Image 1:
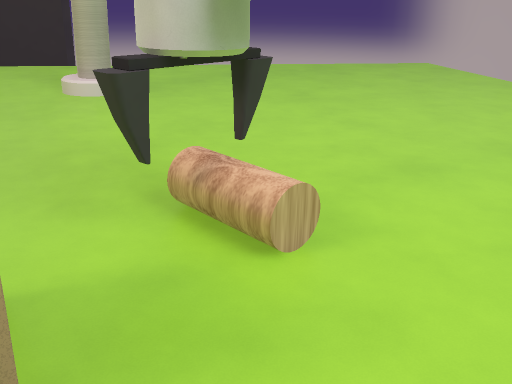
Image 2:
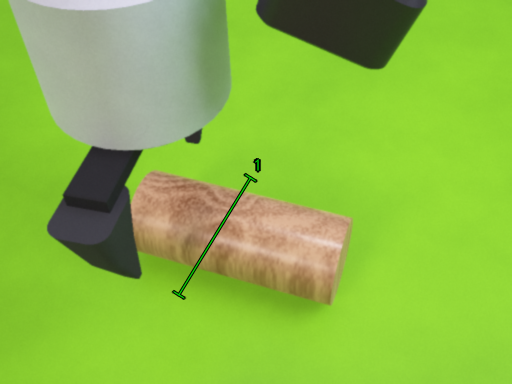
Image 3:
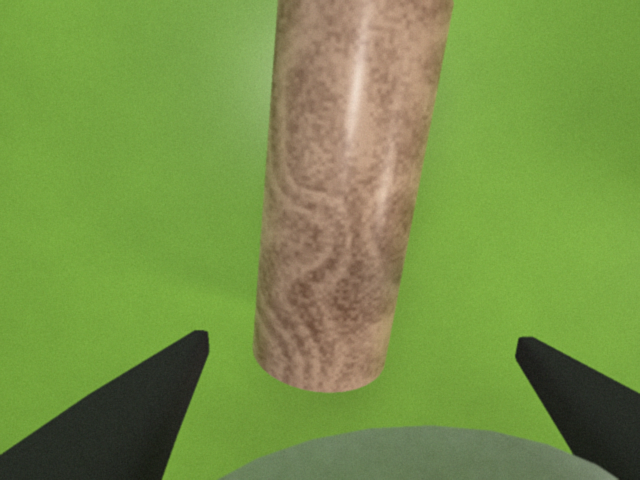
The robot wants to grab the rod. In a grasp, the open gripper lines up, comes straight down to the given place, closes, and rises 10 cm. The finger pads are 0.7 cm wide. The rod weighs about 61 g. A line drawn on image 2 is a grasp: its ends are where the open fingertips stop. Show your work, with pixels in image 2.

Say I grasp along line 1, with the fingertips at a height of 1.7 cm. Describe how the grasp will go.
Open fingertips: (178, 294) and (250, 177)
Way in: clear.
The fingers overlap it by 2.1 cm from their tips.
Width at the pads: 3.8 cm
Once gripped, the pads press on it about 5° from head-on.
Weight: about 61 g
Center of mass: (240, 235), 1.1 cm horizontally from the middle of where it's gripped
The pads can hold that.
Answer: It's held firmly, and lifts cleanly.
